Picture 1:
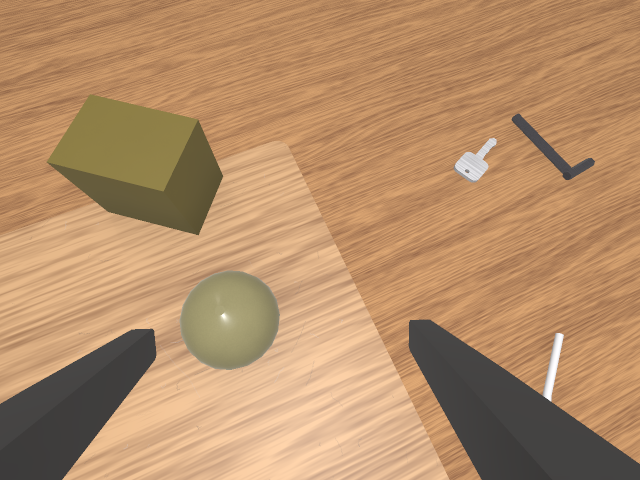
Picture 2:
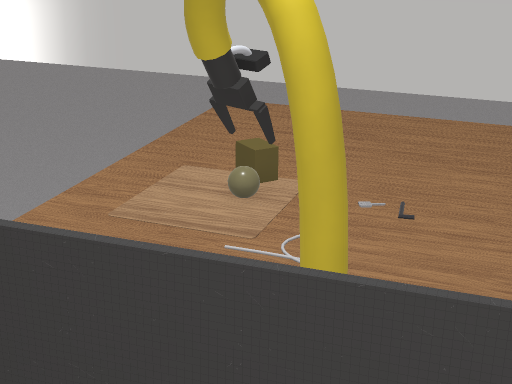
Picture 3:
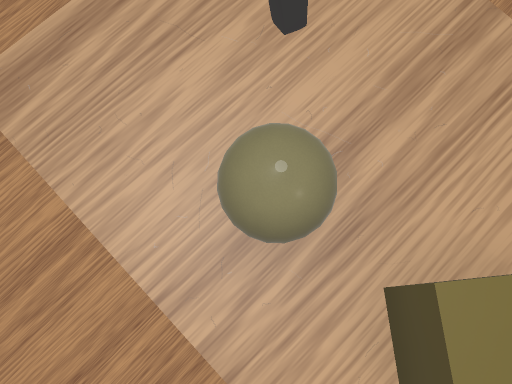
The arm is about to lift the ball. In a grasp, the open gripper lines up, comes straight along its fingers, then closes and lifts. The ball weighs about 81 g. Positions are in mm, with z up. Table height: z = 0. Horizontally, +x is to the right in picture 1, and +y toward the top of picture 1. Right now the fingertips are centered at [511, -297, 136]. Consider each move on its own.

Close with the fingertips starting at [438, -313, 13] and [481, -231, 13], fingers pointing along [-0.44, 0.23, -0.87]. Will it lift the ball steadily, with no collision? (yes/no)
yes

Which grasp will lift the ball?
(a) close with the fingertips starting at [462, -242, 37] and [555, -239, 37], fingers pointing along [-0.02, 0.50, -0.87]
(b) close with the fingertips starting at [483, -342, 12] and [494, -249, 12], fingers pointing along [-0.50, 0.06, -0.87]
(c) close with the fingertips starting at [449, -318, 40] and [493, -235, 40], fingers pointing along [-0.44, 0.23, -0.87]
(c)

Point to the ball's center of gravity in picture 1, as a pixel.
[231, 318]

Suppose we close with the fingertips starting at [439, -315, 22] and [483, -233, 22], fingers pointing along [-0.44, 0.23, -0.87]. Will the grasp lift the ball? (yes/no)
yes

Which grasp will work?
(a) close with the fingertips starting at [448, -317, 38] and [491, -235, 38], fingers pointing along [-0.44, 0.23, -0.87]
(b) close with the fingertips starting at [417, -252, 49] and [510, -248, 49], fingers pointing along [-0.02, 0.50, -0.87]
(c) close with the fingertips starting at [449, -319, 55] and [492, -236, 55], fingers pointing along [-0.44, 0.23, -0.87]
(a)

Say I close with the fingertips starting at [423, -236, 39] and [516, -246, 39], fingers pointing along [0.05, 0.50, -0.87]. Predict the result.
It slips out as the fingers close.

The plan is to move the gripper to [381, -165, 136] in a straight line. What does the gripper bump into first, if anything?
Nothing

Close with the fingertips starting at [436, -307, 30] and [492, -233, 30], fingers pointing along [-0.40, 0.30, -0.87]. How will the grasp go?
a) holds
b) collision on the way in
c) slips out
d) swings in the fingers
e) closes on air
a
